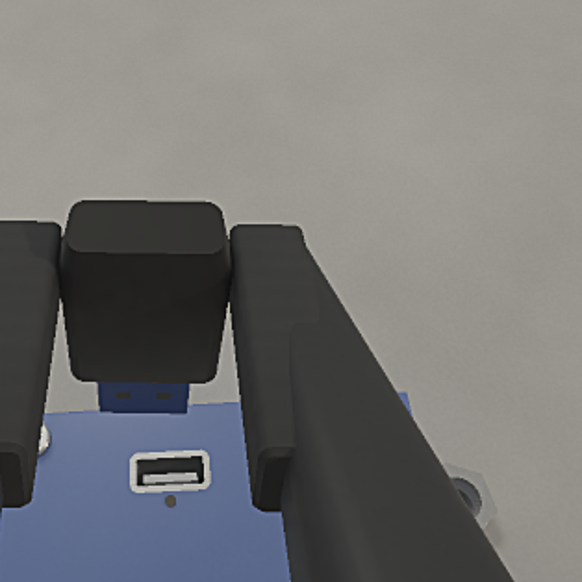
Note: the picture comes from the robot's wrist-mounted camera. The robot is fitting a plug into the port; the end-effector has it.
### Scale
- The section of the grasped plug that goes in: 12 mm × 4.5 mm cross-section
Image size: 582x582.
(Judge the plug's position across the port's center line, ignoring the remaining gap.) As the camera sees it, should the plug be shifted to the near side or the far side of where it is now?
the far side
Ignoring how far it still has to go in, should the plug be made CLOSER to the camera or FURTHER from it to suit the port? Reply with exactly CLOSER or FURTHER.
FURTHER
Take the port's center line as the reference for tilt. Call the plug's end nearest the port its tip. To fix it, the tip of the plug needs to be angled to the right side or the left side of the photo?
It needs to be angled to the right side.
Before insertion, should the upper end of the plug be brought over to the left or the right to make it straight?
left
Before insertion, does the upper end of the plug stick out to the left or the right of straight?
right
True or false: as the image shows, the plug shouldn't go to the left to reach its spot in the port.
True
